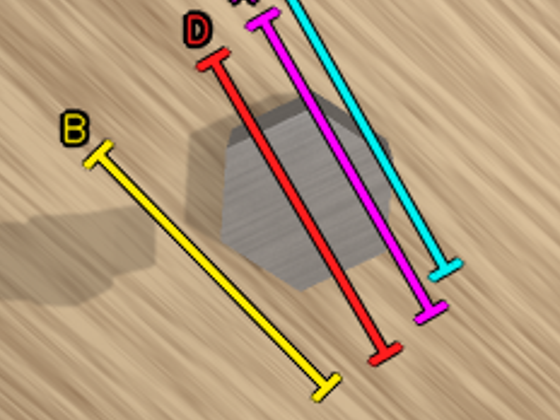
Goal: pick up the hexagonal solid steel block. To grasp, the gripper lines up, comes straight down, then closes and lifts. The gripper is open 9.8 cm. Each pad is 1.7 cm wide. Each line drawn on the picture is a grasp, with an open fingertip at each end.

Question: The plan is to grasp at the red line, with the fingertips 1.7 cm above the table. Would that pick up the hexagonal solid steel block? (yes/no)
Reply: yes
